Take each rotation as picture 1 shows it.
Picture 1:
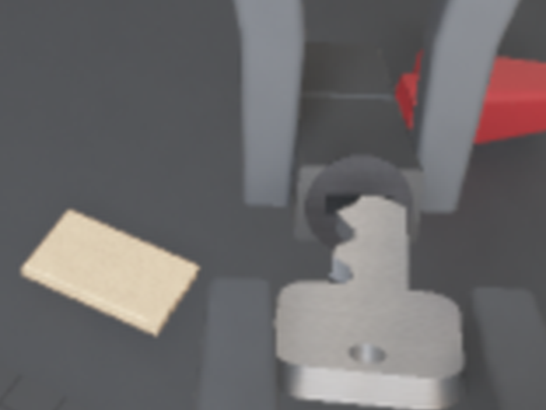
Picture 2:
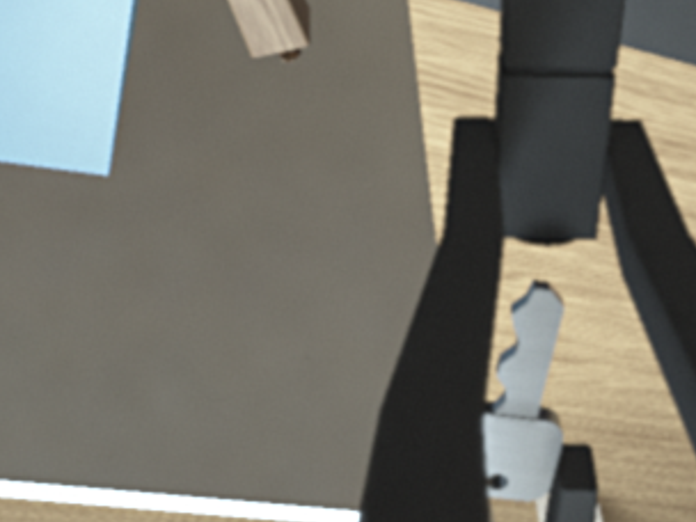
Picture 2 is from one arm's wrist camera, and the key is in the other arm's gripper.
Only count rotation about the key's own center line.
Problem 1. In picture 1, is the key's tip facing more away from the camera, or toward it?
away
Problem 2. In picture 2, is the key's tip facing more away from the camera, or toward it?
toward
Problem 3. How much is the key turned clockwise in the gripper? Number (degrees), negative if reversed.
0
